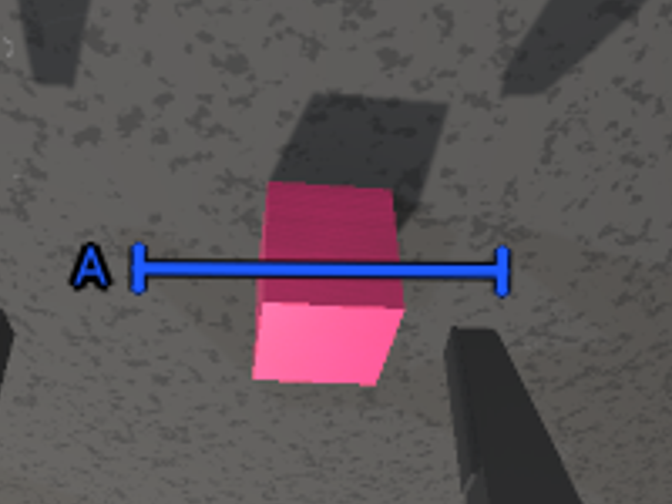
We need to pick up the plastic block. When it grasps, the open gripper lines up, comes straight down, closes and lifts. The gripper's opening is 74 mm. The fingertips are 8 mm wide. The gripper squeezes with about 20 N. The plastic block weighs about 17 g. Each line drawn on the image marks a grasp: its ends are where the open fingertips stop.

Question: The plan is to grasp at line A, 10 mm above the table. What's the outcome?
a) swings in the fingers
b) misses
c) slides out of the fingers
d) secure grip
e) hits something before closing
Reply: d
